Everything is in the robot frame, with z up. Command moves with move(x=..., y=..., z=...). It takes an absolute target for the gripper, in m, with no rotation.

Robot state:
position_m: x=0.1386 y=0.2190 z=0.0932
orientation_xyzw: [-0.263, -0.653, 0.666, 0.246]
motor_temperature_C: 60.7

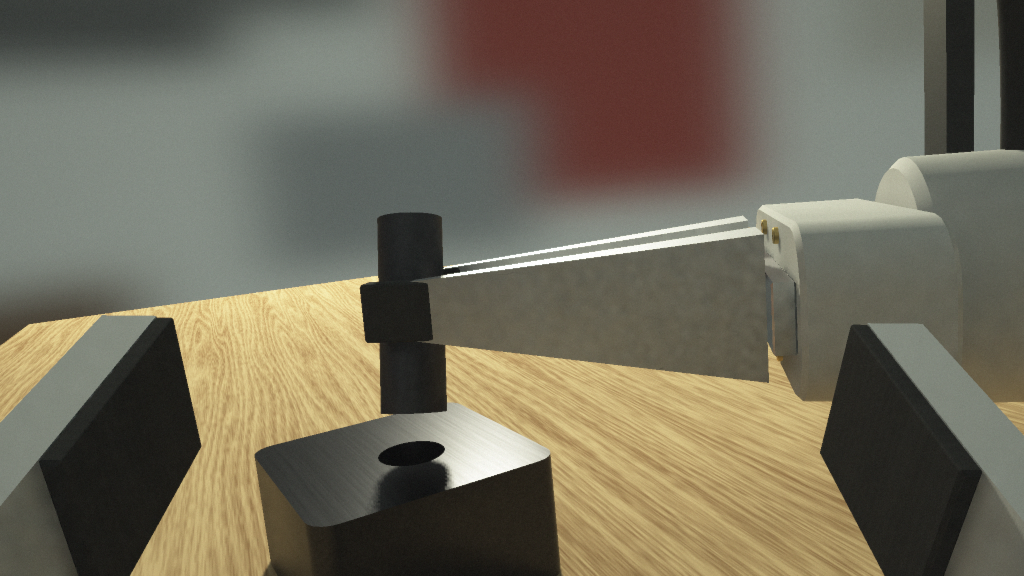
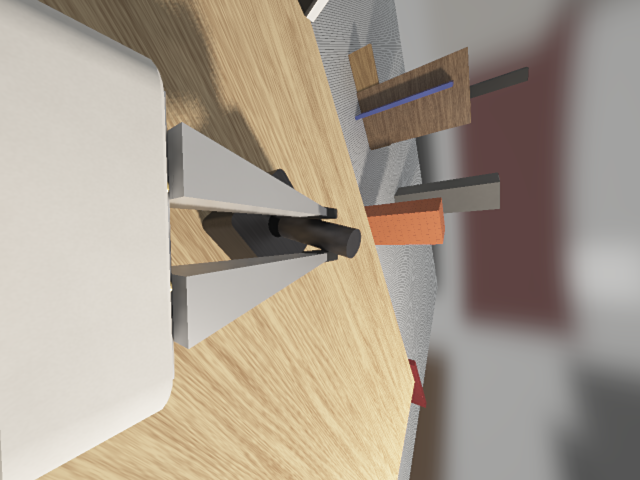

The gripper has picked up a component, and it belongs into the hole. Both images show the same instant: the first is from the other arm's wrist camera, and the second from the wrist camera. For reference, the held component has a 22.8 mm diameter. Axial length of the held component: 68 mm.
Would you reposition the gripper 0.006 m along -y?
move(x=0.1386, y=0.2130, z=0.0932)
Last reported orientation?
[-0.263, -0.653, 0.666, 0.246]
